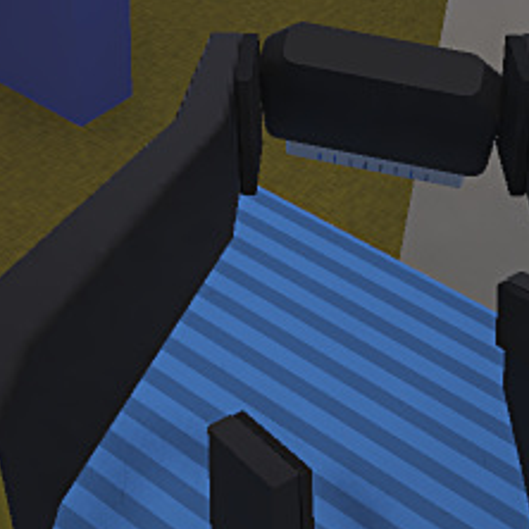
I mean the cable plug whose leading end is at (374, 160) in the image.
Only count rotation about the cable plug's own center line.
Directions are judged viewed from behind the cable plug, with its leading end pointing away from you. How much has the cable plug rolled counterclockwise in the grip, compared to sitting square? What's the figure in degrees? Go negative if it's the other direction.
-12
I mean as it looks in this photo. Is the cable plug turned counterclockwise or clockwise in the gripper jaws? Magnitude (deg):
Clockwise, 12 degrees
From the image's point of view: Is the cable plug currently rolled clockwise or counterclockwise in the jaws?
Clockwise
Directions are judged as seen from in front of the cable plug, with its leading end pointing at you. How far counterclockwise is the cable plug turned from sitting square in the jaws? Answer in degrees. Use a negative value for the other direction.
12
